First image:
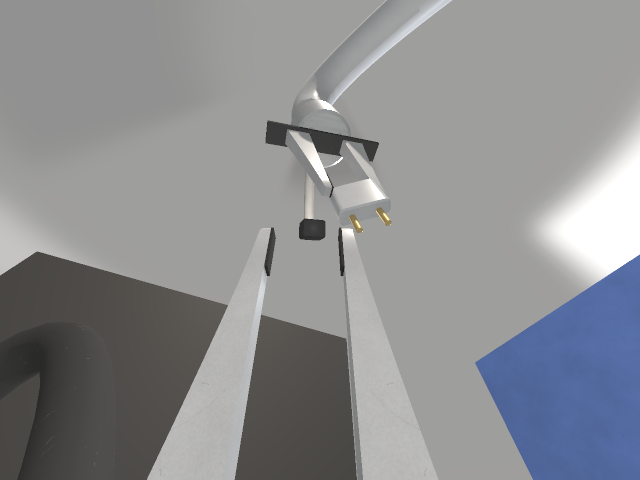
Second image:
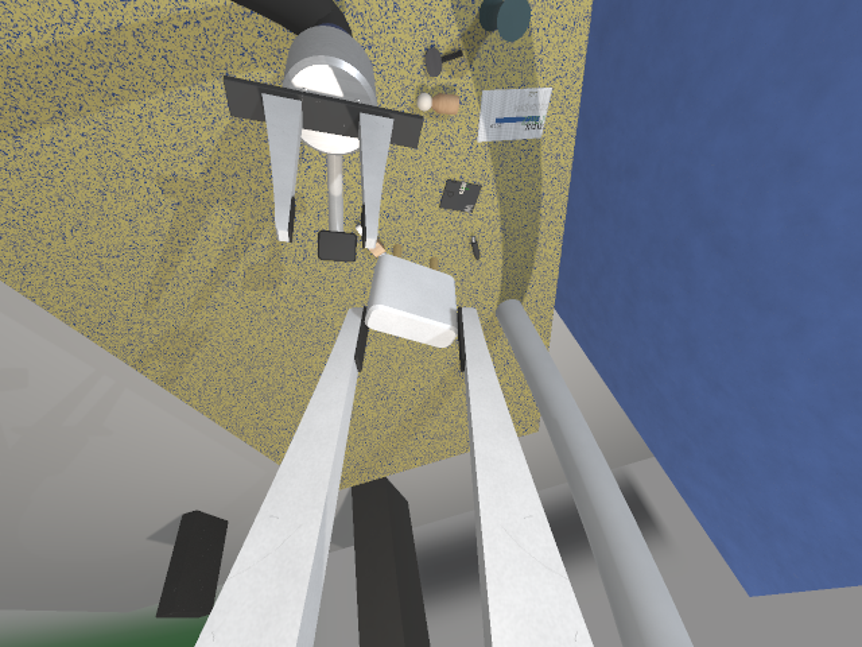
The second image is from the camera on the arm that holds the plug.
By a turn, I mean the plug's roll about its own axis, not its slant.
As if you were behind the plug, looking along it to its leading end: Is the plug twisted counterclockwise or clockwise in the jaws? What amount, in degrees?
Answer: clockwise, 23°
